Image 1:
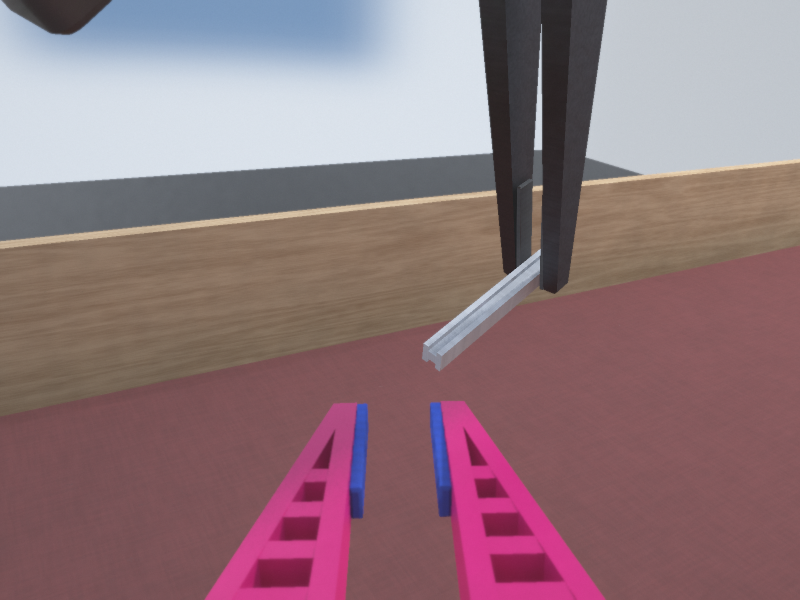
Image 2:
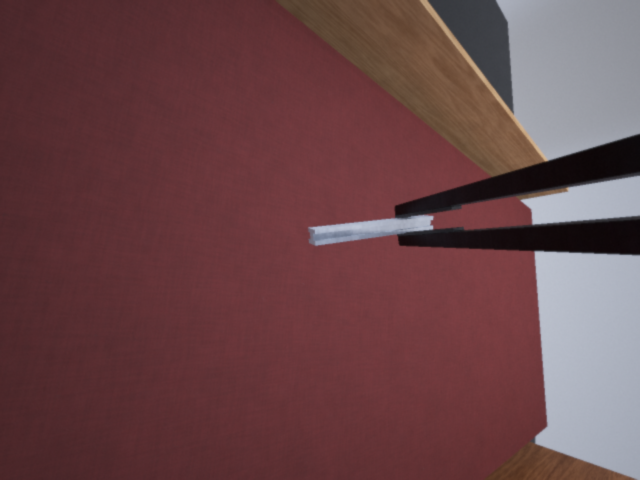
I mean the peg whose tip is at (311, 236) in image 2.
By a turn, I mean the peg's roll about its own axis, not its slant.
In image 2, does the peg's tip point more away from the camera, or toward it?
Toward
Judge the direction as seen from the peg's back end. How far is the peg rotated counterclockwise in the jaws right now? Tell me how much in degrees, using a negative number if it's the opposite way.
11
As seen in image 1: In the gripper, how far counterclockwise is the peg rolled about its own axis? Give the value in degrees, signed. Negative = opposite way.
-11
